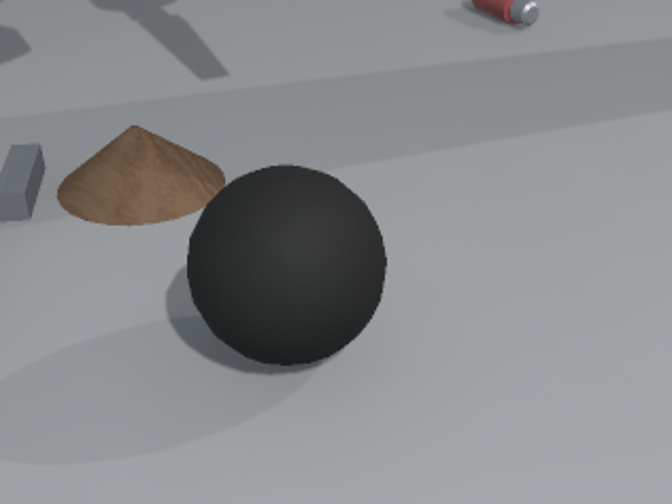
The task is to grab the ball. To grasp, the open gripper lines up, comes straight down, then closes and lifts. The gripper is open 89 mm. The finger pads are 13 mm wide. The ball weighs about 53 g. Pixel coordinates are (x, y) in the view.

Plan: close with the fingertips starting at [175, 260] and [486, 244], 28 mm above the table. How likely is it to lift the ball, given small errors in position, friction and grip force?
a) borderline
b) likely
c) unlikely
b
